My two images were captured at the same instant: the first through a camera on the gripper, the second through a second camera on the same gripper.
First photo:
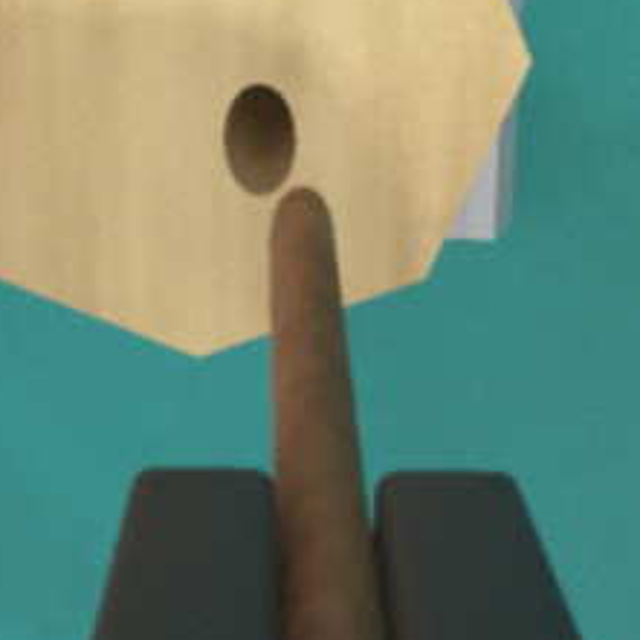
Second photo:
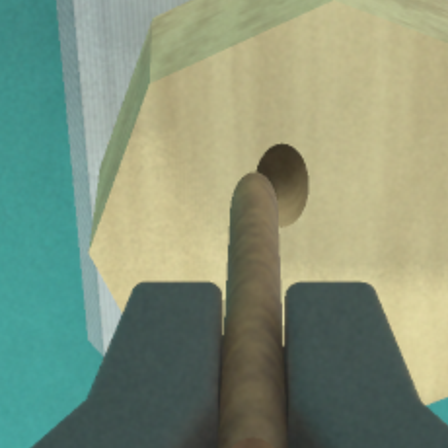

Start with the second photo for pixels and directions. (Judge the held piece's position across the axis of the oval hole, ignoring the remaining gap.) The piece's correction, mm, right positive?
4.2 mm
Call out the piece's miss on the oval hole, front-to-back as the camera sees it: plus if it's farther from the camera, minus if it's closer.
-3.7 mm
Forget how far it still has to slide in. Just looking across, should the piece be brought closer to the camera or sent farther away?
farther away
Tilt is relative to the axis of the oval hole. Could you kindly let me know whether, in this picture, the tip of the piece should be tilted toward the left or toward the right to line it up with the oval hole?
The tip should be tilted toward the left.
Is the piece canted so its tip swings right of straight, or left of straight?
Right
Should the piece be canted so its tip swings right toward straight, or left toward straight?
Left
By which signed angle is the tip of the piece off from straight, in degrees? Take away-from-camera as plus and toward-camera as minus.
+3.1°
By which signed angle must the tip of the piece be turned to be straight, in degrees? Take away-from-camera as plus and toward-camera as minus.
-3.1°
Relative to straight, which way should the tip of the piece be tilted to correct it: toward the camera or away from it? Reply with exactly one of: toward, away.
toward
